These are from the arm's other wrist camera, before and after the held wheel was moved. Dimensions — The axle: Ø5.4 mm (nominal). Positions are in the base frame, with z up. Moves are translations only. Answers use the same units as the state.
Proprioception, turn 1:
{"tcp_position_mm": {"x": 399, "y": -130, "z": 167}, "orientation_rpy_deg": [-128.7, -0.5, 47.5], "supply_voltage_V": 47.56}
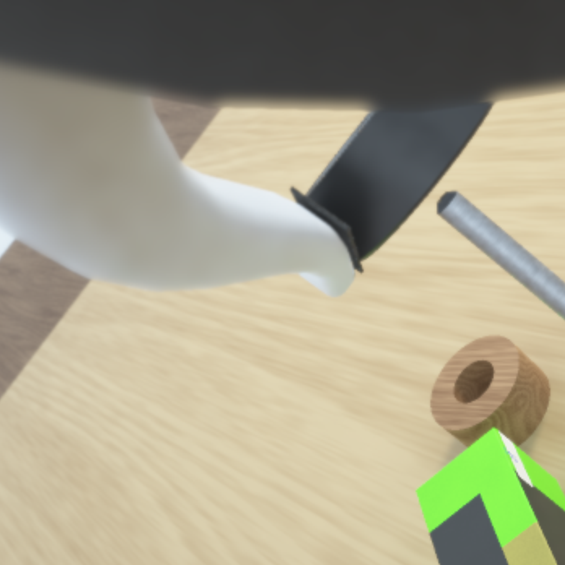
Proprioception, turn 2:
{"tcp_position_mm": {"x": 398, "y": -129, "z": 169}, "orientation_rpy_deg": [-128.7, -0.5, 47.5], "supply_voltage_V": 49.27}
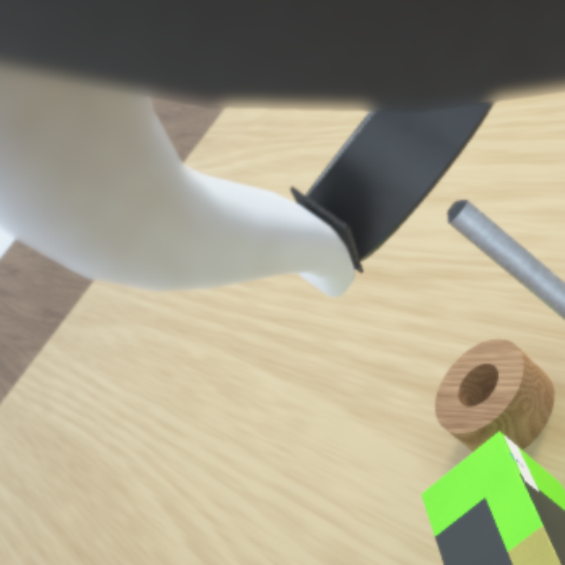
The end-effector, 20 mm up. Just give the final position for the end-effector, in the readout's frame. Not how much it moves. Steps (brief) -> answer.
Now at {"x": 398, "y": -129, "z": 169}
Move by {"x": 0, "y": 0, "z": 20}
x: 398 + 0 = 398
y: -129 + 0 = -129
z: 169 + 20 = 189
Answer: {"x": 398, "y": -129, "z": 189}

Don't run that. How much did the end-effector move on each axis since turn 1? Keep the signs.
{"x": -1, "y": 1, "z": 2}
